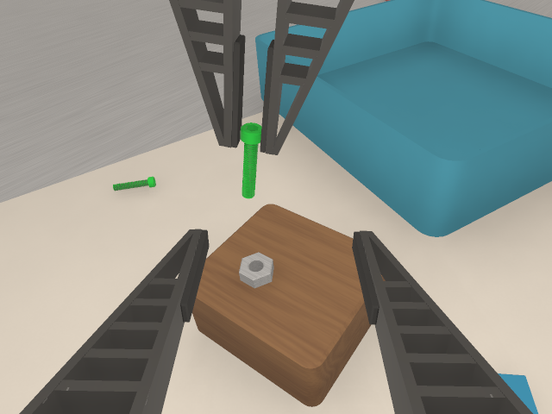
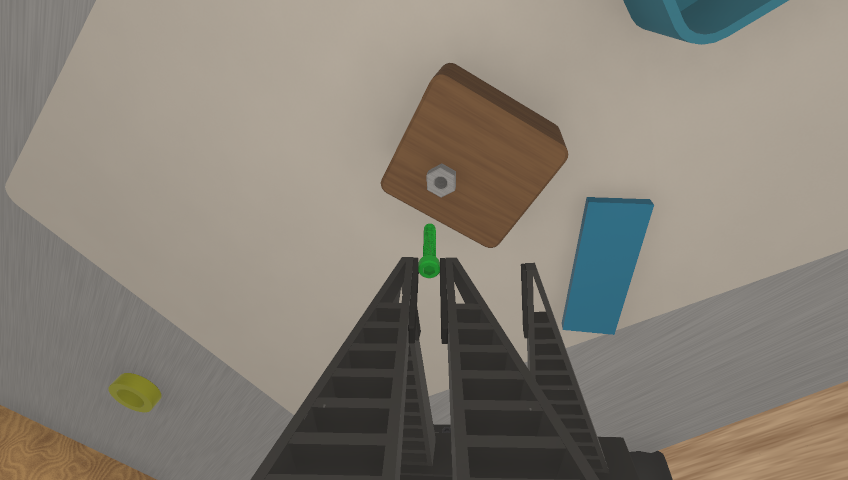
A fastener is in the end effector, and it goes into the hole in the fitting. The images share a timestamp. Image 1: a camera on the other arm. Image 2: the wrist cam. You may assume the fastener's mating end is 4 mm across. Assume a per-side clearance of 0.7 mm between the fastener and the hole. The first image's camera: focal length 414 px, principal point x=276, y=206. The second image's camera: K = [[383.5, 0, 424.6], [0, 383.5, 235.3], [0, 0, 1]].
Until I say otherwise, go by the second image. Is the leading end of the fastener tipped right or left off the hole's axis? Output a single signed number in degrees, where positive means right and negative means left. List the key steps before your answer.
Leading end at x=429, y=228
20 mm back along its center line: x=429, y=263
If it were straight, that would be at x=418, y=263
The difference has a component of 10.2 px right
At about 3.46 px/mm, that's 10.2 / 3.46 = 2.9 mm
Its back end leans asin(2.9 / 20) = 8° that way, so its leading end points left
Final answer: -8

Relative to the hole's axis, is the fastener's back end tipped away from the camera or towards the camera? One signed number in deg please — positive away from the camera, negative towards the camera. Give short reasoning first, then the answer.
If it were straight, the fastener would be seen about 33° from end-on
It's seen about 30° from end-on
Its back end leans 33 - 30 = 3° towards the camera, so its leading end points away from the camera
Final answer: -3

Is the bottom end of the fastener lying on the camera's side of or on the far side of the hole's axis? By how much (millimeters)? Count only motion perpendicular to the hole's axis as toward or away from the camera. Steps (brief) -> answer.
The second image: leading end at x=429, y=228, hole at x=440, y=183
The first image: leading end at x=248, y=194, hole at x=256, y=265
Let g be the gap along the axis, d the offset away from the second image's camera, and s the offset to the right in the second image
s ≈ 1.4 mm
In the second image it looks 15.1 mm out along the axis: 0.44 g + 0.9 d - 0.01 s = 15.1
In the first image it looks 21.3 mm out along the axis: 0.65 g - 0.63 d - 0.42 s = 21.3
Solving: g = 33.9 mm, d = 0.2 mm
Final answer: Far side, 0.2 mm

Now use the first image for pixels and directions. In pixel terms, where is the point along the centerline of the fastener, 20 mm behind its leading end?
x=251, y=138

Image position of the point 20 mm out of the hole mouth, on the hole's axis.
x=249, y=225

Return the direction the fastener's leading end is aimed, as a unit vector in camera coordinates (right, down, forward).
[-0.09, 0.74, 0.67]

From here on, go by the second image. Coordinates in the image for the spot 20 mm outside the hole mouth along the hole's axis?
x=432, y=206

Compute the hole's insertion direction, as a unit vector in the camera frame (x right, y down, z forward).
[0.18, -0.53, 0.83]

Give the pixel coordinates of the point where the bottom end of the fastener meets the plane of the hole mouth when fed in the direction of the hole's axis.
x=443, y=185

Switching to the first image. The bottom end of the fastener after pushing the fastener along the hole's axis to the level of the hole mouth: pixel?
x=259, y=267

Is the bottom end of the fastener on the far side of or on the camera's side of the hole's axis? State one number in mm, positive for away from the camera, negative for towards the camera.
-1.1

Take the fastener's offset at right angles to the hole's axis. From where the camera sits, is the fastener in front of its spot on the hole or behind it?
in front
